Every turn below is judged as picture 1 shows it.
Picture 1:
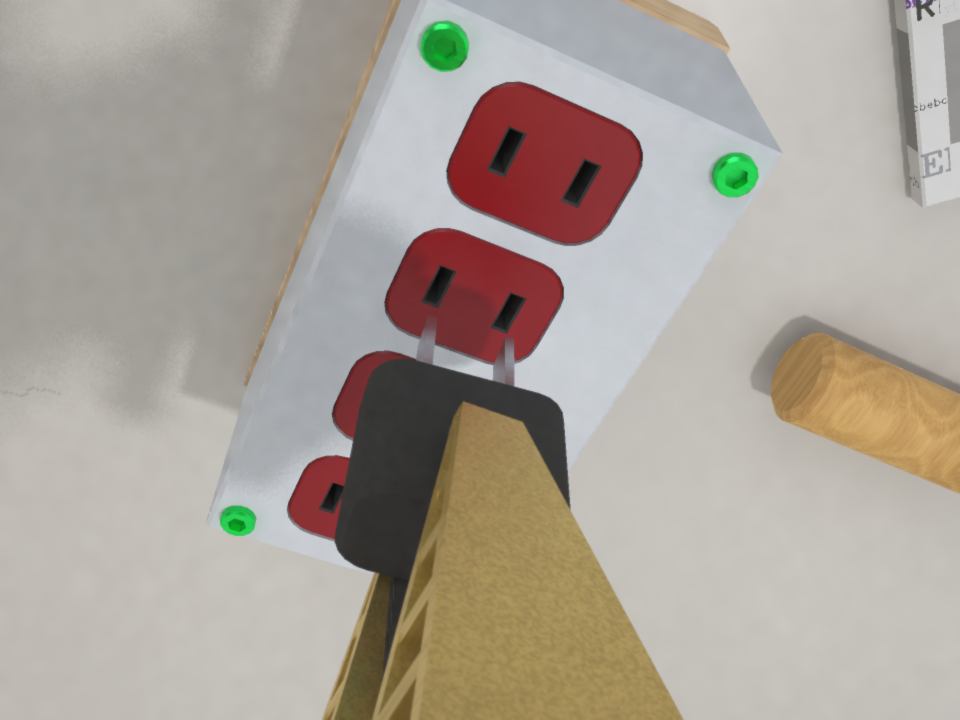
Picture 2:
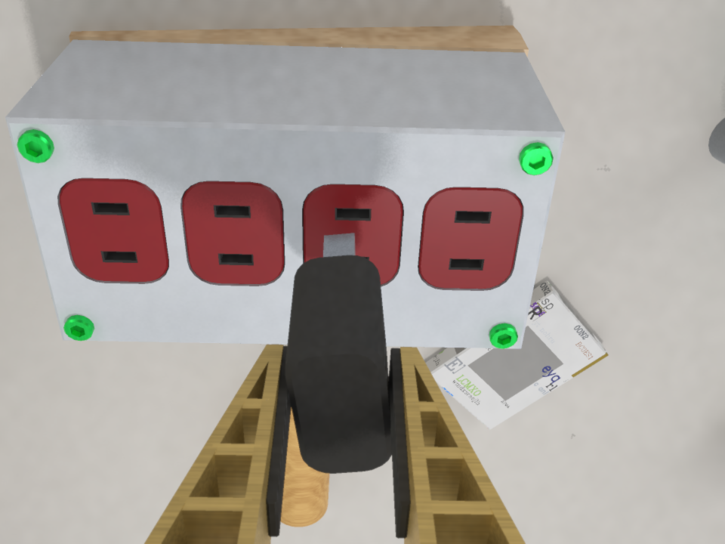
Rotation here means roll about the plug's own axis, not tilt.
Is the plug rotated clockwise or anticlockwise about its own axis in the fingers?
Anticlockwise
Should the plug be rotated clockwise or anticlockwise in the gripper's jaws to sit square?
Clockwise
